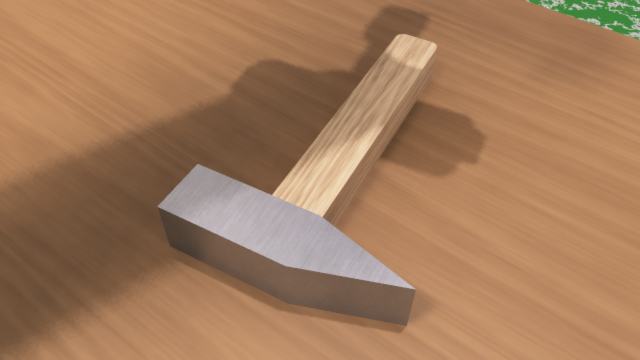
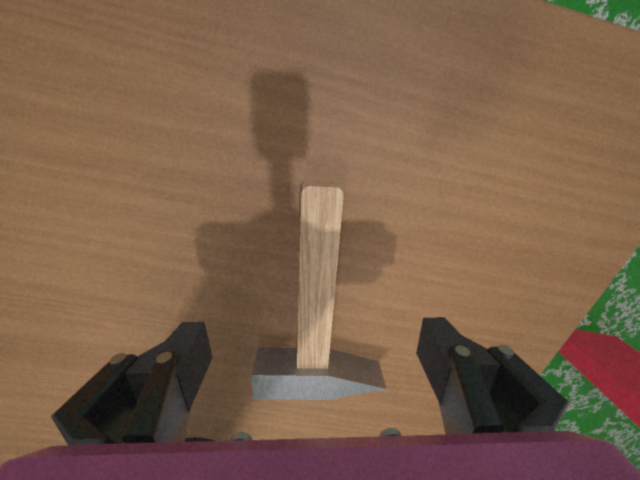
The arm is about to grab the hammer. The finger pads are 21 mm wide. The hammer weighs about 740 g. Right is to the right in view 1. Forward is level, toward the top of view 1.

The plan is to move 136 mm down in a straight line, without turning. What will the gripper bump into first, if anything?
The table
